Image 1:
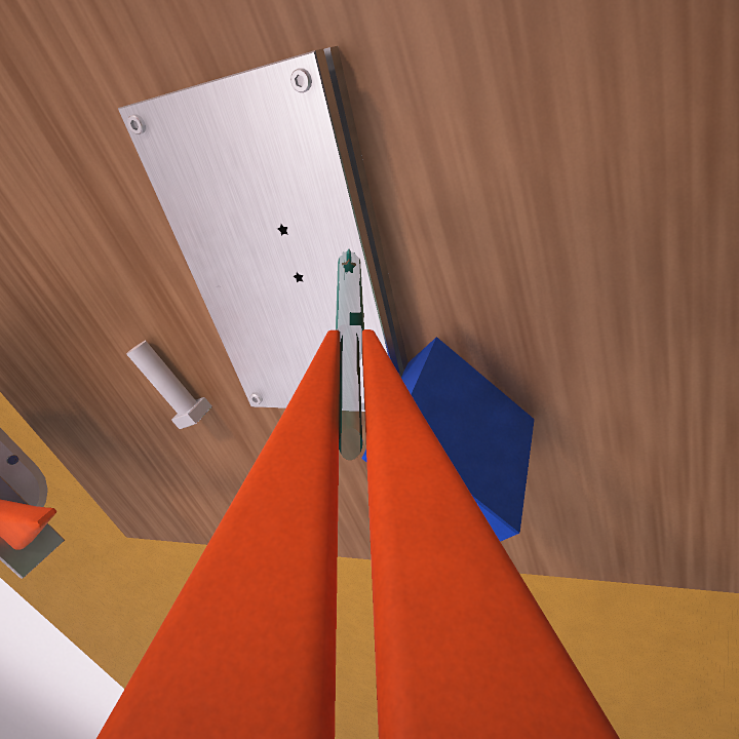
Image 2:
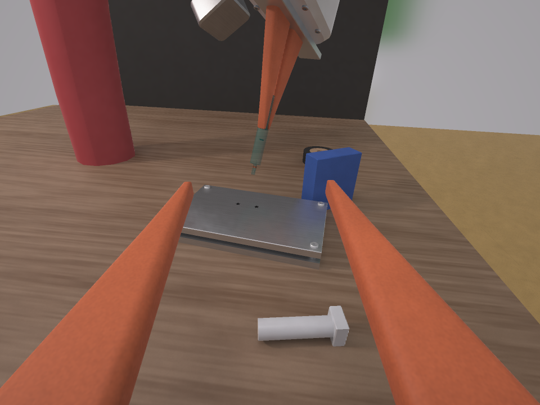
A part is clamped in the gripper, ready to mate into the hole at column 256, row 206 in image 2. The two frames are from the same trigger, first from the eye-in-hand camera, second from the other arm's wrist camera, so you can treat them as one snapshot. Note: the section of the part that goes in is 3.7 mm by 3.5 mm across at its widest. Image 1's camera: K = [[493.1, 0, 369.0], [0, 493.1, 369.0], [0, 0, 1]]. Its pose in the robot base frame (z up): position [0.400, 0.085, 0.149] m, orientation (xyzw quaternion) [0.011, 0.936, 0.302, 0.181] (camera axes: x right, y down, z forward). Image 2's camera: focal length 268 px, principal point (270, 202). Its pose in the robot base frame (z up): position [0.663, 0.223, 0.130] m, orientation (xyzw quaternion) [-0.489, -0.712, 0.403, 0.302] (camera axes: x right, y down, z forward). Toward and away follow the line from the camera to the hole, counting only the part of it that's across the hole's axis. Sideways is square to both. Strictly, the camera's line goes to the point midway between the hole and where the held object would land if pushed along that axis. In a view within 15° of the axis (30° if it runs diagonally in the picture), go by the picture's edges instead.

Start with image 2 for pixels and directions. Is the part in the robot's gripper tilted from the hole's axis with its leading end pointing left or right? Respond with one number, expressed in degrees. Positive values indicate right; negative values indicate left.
-12
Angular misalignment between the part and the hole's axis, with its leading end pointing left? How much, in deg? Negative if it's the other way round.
+12
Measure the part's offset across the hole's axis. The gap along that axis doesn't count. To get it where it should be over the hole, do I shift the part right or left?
right
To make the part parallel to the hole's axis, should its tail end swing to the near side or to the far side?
near side
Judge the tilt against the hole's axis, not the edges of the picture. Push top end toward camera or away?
toward
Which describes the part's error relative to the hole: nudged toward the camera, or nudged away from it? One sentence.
It's nudged away from the camera.
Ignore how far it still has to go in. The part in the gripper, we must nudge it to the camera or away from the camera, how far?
To the camera, 30.9 mm.
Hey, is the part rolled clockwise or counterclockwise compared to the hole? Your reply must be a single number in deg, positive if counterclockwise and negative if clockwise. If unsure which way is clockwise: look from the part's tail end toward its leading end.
-17
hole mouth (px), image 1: (298, 277)
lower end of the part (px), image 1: (348, 254)
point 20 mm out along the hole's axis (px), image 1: (269, 305)
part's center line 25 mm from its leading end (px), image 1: (349, 302)
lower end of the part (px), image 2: (252, 174)
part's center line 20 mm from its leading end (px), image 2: (257, 152)
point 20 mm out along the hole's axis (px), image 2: (256, 185)
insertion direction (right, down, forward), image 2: [-0.04, 0.87, 0.49]
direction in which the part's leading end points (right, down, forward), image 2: [-0.23, 0.95, 0.18]
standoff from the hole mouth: 16.0 mm
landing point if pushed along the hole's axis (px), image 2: (252, 190)
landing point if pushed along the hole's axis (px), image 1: (368, 233)
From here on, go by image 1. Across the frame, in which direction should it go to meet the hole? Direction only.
left
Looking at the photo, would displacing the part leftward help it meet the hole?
Yes
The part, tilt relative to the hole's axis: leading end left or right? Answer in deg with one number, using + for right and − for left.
-17
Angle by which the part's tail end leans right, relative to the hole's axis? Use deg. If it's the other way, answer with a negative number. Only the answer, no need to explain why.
+17
